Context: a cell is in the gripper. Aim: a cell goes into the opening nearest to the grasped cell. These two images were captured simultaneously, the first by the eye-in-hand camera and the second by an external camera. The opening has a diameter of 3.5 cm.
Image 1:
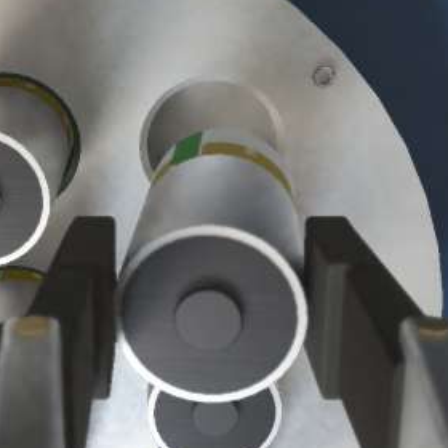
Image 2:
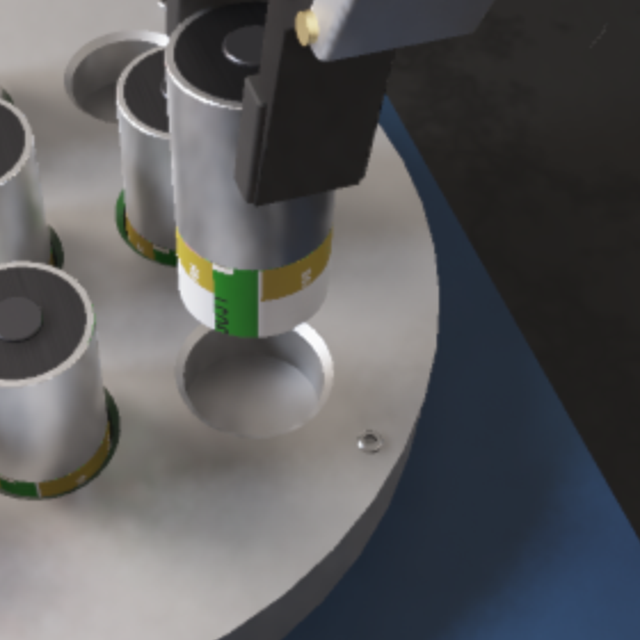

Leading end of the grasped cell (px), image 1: (222, 197)
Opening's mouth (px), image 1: (212, 147)
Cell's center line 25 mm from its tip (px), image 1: (217, 237)
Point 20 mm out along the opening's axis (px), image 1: (216, 170)
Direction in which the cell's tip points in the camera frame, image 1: [0.10, -0.35, 0.93]
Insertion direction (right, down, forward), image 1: [0.00, -0.35, 0.94]
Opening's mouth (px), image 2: (253, 370)
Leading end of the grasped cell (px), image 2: (253, 282)
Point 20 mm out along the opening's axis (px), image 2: (256, 322)
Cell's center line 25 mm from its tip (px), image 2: (254, 197)
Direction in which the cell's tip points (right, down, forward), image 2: [0.06, 0.60, 0.80]
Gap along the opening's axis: 36 mm
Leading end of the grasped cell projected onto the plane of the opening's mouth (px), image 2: (248, 373)
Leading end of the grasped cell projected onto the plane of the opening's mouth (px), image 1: (213, 152)
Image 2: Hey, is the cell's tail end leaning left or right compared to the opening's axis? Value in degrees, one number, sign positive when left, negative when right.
2.0
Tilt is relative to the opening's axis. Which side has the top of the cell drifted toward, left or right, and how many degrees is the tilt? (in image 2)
Left, 2.0°
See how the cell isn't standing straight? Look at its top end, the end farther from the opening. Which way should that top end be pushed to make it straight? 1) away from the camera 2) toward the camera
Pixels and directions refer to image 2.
2
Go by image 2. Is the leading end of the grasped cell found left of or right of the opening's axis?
Left
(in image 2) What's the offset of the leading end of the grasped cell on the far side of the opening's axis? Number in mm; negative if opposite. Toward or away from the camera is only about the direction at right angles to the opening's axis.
-1
